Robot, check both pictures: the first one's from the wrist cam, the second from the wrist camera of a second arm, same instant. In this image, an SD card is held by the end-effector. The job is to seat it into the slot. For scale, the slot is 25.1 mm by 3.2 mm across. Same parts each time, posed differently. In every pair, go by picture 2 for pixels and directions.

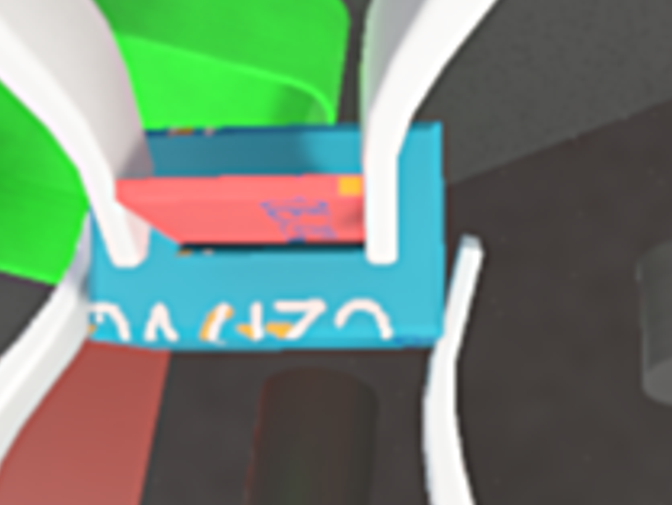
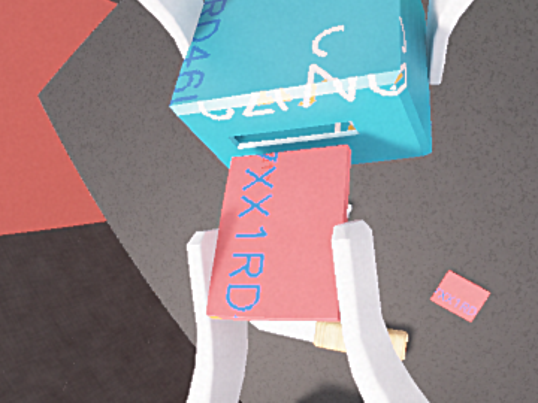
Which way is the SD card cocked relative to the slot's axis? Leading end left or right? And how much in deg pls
0 degrees
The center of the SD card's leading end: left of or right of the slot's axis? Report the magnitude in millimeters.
0 mm
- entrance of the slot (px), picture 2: (291, 136)
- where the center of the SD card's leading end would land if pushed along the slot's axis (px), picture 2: (291, 136)

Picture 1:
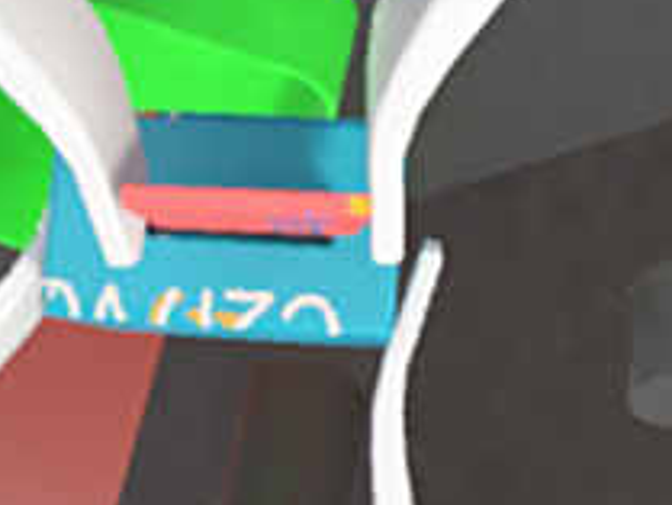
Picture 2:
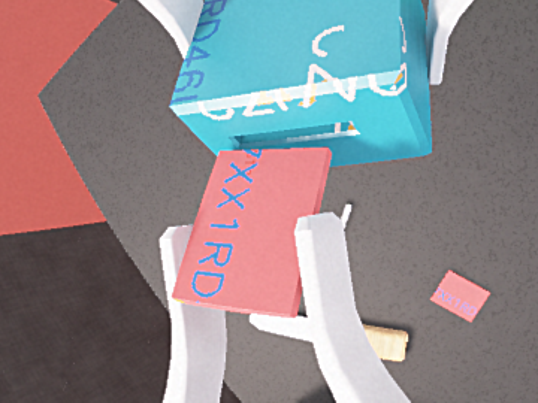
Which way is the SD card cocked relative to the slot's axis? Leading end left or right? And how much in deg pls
7 degrees right
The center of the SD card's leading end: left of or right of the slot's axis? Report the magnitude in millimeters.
3 mm left
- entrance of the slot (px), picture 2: (291, 136)
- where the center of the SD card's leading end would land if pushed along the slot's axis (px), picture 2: (275, 138)

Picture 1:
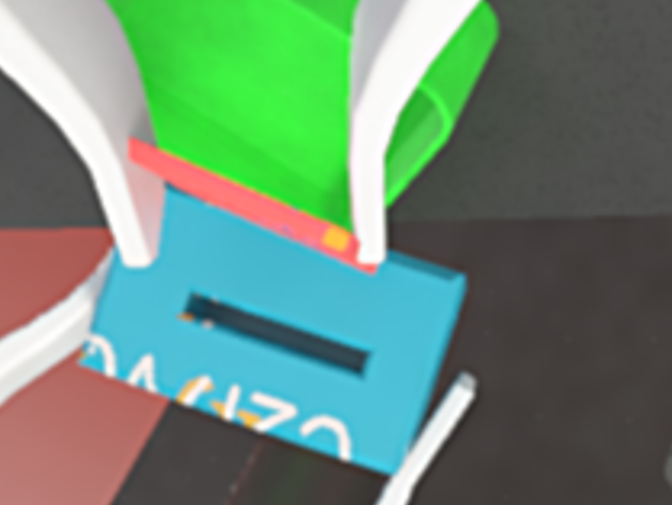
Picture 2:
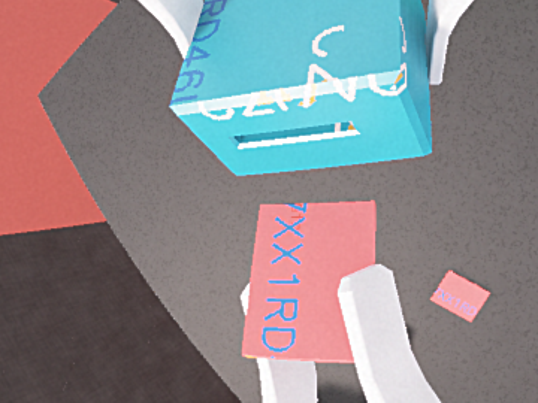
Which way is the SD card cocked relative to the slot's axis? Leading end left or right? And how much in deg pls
0 degrees
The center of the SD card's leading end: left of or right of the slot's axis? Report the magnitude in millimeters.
6 mm right
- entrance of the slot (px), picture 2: (291, 136)
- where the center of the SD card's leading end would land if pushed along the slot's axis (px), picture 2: (320, 167)

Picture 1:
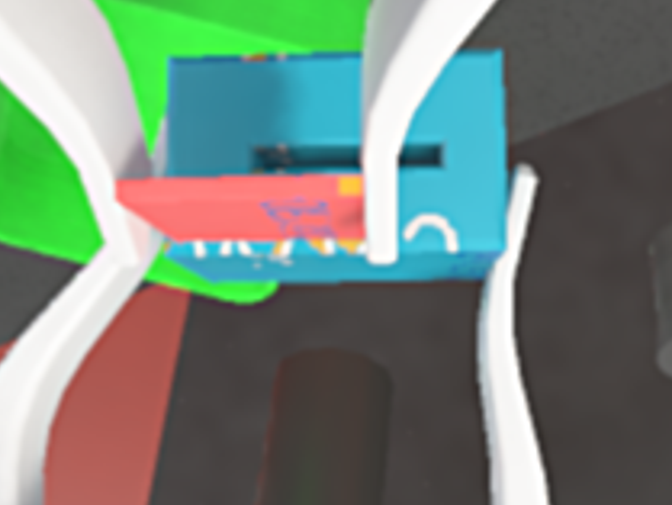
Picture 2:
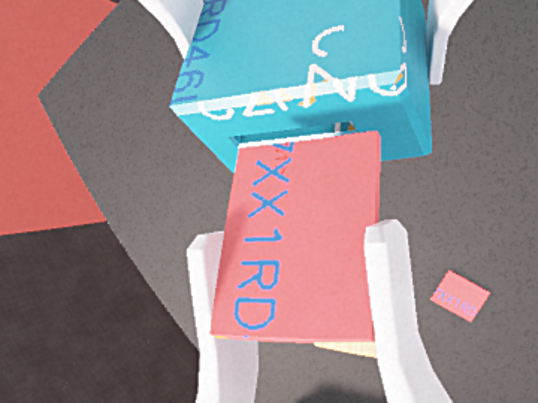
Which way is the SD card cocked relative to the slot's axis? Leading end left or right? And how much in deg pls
0 degrees
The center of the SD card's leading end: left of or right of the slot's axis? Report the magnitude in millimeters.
3 mm right
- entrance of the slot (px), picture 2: (291, 136)
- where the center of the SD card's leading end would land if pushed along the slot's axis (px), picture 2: (312, 95)
